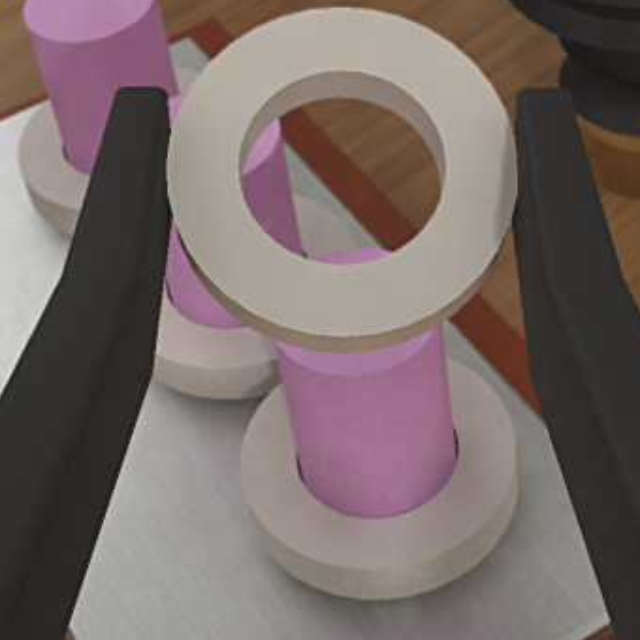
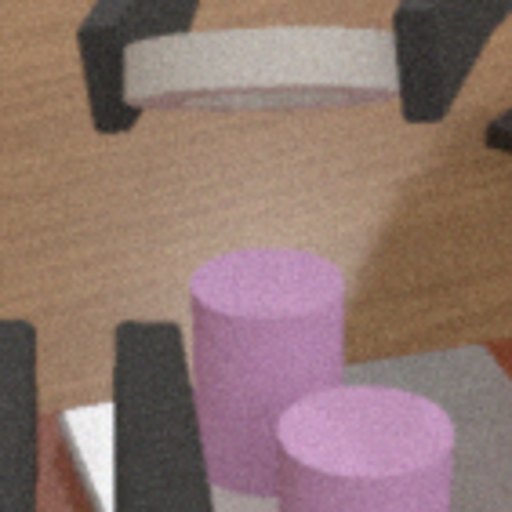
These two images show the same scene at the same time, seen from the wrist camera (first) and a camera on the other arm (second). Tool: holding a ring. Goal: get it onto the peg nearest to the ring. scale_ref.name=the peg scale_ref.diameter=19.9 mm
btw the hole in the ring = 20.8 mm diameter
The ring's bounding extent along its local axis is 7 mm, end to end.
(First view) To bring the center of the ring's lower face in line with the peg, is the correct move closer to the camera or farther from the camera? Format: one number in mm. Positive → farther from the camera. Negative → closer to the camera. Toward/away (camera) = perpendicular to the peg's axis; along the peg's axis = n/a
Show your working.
The first view: bottom at (341, 189), peg at (354, 309)
The second view: bottom at (265, 100), peg at (266, 282)
Let g be the gap along the axis, d the offset away from the first view's camera, and s the offset to the right in the first view
s ≈ 0.6 mm
In the first view it looks 12.6 mm out along the axis: 0.68 g + 0.74 d = 12.6
In the second view it looks 23.0 mm out along the axis: 0.89 g - 0.46 d + 0.06 s = 23.0
Solving: g = 23.5 mm, d = -4.5 mm
Answer: 4.5
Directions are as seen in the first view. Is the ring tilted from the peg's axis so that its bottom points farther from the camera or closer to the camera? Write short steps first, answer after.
If it were straight, the ring would be seen about 47° from end-on
It's seen about 20° from end-on
Its rear end leans 47 - 20 = 27° closer to the camera, so its bottom points farther from the camera
Answer: Farther
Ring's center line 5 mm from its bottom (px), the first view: (341, 172)
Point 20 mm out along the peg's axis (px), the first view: (334, 185)
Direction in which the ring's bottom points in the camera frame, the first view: [0.01, 0.35, 0.94]
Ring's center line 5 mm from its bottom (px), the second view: (265, 60)
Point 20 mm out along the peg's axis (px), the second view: (265, 140)
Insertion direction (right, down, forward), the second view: [0.07, 0.85, 0.52]
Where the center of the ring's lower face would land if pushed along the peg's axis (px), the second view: (267, 266)
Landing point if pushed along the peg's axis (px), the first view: (364, 338)
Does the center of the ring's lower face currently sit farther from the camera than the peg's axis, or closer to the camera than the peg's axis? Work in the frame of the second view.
Farther
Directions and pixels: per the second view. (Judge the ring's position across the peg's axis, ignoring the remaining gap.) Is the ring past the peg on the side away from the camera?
Yes
